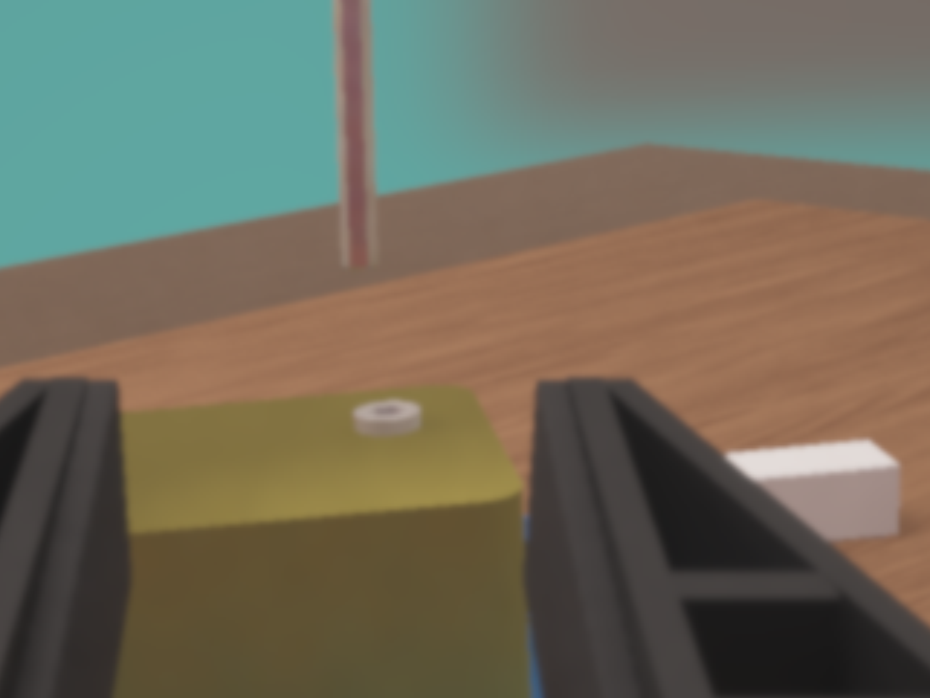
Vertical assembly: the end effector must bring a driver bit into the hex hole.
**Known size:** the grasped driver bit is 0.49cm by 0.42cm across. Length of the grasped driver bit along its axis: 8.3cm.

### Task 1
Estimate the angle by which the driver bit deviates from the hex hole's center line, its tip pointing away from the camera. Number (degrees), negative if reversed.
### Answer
0.1
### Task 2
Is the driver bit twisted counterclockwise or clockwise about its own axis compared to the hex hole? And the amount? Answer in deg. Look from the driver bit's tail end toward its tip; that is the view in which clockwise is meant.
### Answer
Hard to tell from this view: probably between 16.0° clockwise and 22.0° counterclockwise. A closer look or another angle would help.
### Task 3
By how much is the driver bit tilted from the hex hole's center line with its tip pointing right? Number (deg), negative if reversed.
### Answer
-2.2
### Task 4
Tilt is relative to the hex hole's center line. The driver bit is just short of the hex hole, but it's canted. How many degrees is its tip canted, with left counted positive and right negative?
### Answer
+2.2°
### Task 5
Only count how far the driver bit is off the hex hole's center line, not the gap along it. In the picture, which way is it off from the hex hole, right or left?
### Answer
left
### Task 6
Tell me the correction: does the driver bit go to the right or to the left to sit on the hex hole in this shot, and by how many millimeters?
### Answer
To the right, 2.3 millimeters
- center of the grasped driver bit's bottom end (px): [359, 267]
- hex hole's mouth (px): [386, 410]
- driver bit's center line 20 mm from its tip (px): [355, 117]
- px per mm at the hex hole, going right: 7.2
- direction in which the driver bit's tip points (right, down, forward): [0.04, 0.95, 0.31]
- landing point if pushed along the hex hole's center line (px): [369, 412]
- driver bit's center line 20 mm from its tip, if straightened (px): [349, 117]
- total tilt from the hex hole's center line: 2.2°
